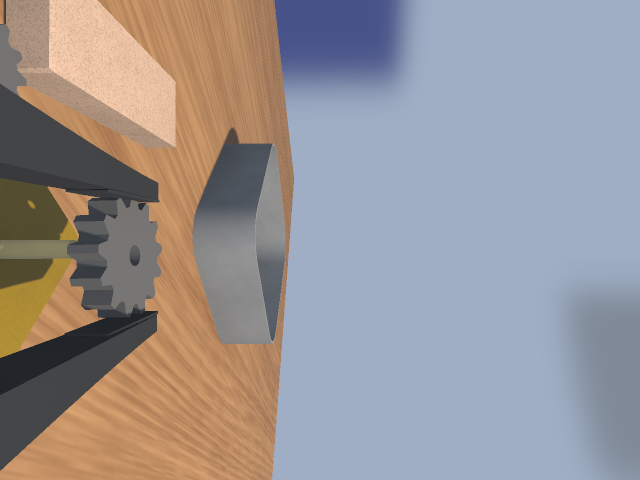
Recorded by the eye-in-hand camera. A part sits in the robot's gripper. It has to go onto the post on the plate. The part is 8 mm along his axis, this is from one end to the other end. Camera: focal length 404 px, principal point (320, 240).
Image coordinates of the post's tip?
(73, 249)
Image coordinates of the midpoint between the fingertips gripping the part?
(142, 256)
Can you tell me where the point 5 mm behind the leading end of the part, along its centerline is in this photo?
(124, 255)
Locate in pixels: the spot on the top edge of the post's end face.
(73, 239)
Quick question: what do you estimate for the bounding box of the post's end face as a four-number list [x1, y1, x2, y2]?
[67, 239, 79, 258]
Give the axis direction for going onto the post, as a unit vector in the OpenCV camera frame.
[-1.00, 0.00, 0.03]
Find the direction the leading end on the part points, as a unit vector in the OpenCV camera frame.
[-1.00, 0.02, 0.06]
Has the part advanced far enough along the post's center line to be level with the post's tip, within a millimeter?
No
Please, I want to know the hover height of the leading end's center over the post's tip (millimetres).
12
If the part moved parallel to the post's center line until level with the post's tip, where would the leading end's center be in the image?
(69, 256)
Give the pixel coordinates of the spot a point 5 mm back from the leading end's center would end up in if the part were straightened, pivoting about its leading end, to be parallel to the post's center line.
(124, 256)
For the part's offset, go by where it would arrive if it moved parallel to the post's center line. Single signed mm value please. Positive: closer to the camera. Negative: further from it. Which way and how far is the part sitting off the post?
2
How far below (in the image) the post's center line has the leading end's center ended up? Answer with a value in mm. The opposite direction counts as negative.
2
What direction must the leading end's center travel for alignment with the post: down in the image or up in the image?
Up
